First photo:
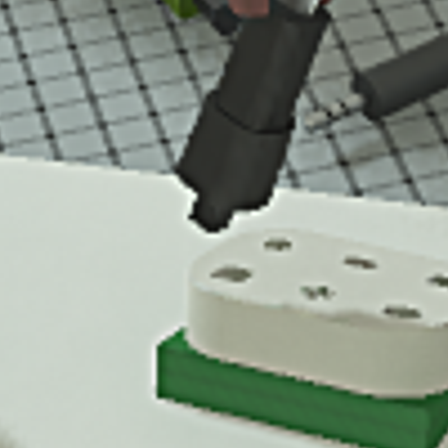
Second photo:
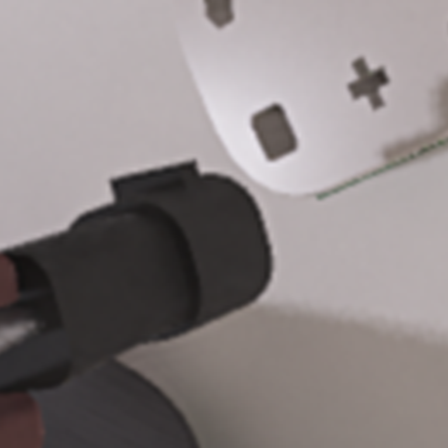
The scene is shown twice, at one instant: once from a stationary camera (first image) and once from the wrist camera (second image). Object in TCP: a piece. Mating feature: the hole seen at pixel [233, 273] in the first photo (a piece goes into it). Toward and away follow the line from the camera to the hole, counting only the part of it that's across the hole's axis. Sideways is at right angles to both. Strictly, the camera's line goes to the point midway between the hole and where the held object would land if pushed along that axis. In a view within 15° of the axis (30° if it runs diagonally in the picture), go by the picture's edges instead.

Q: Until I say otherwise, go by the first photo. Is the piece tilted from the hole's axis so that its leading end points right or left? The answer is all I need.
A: left

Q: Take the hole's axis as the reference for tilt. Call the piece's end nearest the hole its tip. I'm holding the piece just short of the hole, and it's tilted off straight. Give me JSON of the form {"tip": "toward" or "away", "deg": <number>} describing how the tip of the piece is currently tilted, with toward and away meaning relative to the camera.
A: {"tip": "away", "deg": 10}

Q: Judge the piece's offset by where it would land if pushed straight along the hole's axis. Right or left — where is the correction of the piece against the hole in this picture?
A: Right

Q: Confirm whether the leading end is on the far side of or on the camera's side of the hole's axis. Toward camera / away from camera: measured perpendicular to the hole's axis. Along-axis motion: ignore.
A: camera's side

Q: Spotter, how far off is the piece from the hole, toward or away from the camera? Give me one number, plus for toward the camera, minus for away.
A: +7.4 mm
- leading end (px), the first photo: (208, 222)
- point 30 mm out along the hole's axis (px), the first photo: (237, 106)
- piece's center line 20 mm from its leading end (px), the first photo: (246, 123)
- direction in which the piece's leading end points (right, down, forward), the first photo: [-0.37, 0.79, 0.48]
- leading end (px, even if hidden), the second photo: (234, 231)
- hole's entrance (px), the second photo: (273, 132)
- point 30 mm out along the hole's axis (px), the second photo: (78, 201)
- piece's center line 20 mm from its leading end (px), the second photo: (144, 268)
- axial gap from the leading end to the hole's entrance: 12.0 mm
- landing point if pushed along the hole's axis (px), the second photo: (303, 201)
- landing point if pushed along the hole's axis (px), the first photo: (207, 289)

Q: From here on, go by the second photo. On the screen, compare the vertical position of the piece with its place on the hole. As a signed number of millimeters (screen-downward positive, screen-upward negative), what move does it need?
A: -8.6 mm

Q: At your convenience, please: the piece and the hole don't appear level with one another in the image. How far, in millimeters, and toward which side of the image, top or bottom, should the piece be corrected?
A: Toward the top, 8.6 mm
